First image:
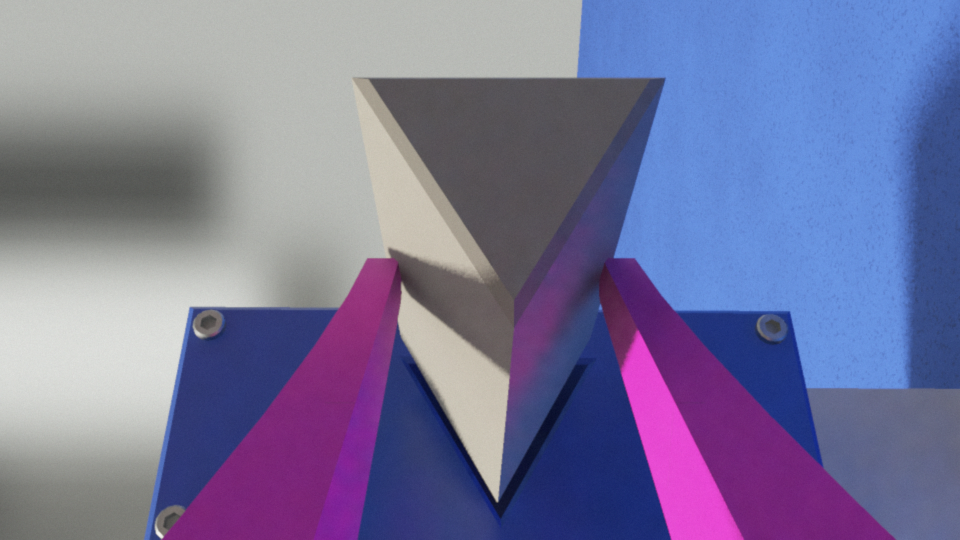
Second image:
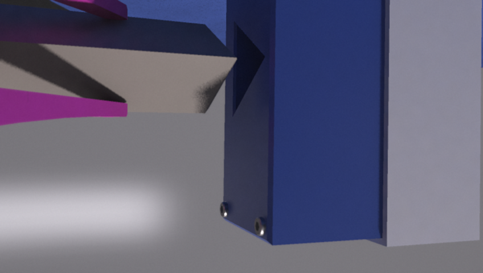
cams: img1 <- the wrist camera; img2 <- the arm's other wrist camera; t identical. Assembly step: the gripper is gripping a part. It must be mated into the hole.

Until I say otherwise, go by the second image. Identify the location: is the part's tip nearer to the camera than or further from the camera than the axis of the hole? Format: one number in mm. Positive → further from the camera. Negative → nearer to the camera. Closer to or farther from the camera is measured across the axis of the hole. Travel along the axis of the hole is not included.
-0.9
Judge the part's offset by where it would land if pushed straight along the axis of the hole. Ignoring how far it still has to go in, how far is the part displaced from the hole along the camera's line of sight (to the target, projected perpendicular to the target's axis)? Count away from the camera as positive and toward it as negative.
-0.9 mm
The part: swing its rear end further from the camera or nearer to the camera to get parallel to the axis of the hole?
further
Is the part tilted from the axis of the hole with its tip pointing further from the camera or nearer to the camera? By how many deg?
5° further
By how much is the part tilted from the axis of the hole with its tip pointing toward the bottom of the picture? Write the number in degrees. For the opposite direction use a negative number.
0
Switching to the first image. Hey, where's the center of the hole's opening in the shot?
[499, 410]
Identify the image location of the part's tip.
[496, 391]
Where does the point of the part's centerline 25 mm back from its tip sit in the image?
[499, 338]
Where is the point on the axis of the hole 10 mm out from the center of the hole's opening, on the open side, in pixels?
[501, 388]
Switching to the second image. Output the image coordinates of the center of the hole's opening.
[242, 65]
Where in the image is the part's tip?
[217, 65]
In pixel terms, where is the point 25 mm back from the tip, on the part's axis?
[151, 61]
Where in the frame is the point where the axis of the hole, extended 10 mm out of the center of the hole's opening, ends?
[217, 63]
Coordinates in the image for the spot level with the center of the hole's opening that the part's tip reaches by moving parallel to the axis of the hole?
[243, 67]
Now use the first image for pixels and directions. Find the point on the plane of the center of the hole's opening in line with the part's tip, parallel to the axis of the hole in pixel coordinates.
[494, 414]
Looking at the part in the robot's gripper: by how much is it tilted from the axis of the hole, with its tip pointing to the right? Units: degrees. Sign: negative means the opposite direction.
0
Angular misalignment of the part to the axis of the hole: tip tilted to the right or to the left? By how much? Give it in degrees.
0°
